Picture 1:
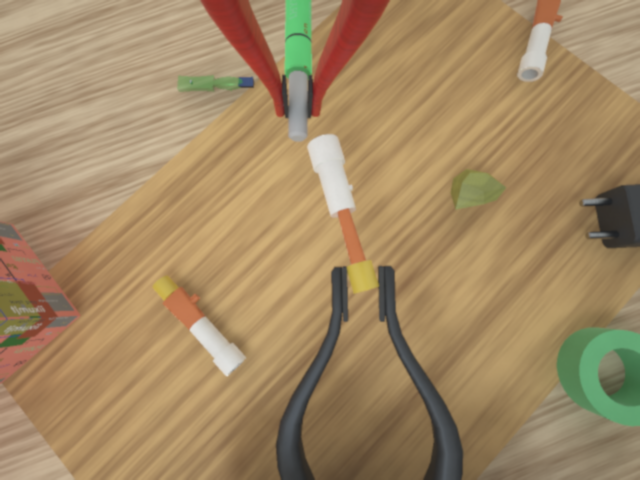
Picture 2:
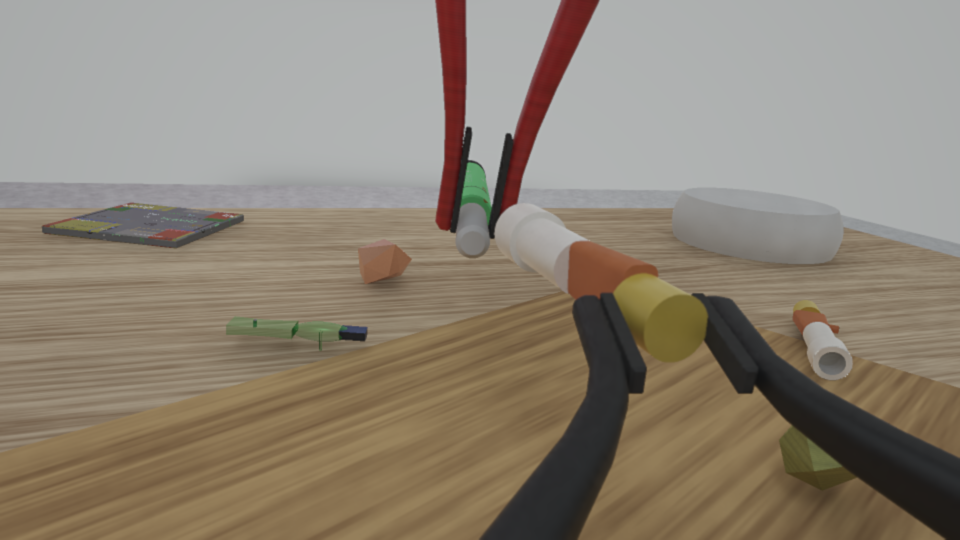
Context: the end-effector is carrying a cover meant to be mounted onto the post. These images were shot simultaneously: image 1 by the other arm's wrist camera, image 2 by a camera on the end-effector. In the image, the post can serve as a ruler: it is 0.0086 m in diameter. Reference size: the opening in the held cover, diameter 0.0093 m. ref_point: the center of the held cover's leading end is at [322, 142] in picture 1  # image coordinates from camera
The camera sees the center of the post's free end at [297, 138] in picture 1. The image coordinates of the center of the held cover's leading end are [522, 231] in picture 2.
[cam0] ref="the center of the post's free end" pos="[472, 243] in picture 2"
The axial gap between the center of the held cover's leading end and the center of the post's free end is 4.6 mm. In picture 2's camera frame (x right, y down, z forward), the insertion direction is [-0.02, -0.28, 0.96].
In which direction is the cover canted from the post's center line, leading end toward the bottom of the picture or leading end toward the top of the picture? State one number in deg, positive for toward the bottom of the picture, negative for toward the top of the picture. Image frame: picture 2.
0

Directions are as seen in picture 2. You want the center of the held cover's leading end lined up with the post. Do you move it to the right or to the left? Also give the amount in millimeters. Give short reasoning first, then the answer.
Leading end at [522, 231], post at [472, 243]
Gap along the axis ≈ 4.6 mm
Pushed straight on, it lands at [520, 227]
Its miss has a component of 47.6 px to the right
Scale that way ≈ 4.04 px/mm
Offset = 47.6 / 4.04 = 11.8 mm
Answer: left, 11.8 mm

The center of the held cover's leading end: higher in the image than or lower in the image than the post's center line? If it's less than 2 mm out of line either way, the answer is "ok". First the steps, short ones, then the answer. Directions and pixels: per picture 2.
Leading end at [522, 231], post at [472, 243]
Gap along the axis ≈ 4.6 mm
Pushed straight on, it lands at [520, 227]
Its miss has a component of 15.4 px toward the top of the picture
Scale that way ≈ 3.94 px/mm
Offset = 15.4 / 3.94 = 3.9 mm
Answer: higher

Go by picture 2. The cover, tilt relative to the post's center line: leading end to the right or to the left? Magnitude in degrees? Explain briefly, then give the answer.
Leading end at [522, 231]
50 mm back along its center line: [622, 294]
If it were straight, that would be at [547, 299]
The difference has a component of 76.6 px to the right
At about 5.93 px/mm, that's 76.6 / 5.93 = 12.9 mm
Its back end leans asin(12.9 / 50) = 15° that way, so its leading end points to the left
Answer: left, 15 deg

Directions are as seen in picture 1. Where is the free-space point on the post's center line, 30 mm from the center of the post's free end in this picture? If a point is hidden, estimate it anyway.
[297, 202]

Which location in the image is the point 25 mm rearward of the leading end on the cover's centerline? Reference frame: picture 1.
[338, 195]

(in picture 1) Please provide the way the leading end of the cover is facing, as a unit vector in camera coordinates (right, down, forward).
[-0.26, -0.94, 0.20]

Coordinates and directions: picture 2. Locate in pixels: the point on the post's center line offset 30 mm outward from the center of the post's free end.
[474, 279]

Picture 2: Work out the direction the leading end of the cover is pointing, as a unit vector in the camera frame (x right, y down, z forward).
[-0.28, -0.27, 0.92]

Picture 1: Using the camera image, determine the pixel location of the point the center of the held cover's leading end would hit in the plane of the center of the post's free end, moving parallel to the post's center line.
[322, 133]
